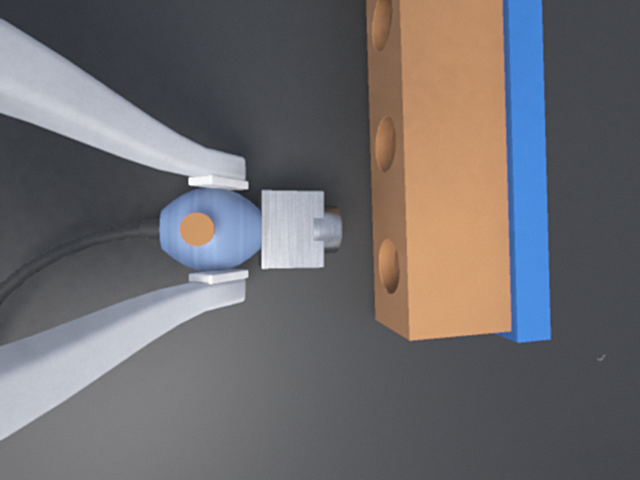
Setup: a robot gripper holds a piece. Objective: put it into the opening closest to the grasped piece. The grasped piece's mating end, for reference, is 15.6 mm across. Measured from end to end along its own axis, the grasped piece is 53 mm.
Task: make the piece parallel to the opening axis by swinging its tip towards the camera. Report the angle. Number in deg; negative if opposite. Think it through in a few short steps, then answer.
If it were straight, the piece would be seen about 75° from end-on
It's seen about 75° from end-on
Its tail end leans 75 - 75 = 0°
Answer: 0
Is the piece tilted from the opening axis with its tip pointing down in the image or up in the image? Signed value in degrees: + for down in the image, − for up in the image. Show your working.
Tip at (336, 229)
50 mm back along its center line: (173, 229)
If it were straight, that would be at (173, 234)
The difference has a component of 5.1 px up in the image
At about 3.35 px/mm, that's 5.1 / 3.35 = 1.5 mm
Its tail end leans asin(1.5 / 50) = 2° that way, so its tip points down in the image
Answer: 2
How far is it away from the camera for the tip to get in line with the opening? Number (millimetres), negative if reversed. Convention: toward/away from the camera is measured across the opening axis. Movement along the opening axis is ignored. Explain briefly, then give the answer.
Tip at (336, 229), opening at (388, 266)
Gap along the axis ≈ 17.7 mm
Pushed straight in, it lands at (387, 227)
Its miss has a component of 0.9 px closer to the camera
Scale that way ≈ 1.13 px/mm
Offset = 0.9 / 1.13 = 0.8 mm
Answer: 0.8
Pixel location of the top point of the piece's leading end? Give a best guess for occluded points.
(335, 206)
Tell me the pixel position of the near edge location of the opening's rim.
(399, 267)
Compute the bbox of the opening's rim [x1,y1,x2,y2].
[379, 240, 399, 293]
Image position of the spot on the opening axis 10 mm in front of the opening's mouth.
(359, 267)
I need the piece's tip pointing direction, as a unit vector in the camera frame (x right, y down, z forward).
[0.98, 0.00, 0.21]
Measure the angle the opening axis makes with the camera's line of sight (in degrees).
68
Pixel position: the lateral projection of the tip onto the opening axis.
(337, 269)
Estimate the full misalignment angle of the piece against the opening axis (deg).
2
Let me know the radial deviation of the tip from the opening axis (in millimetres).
12.8
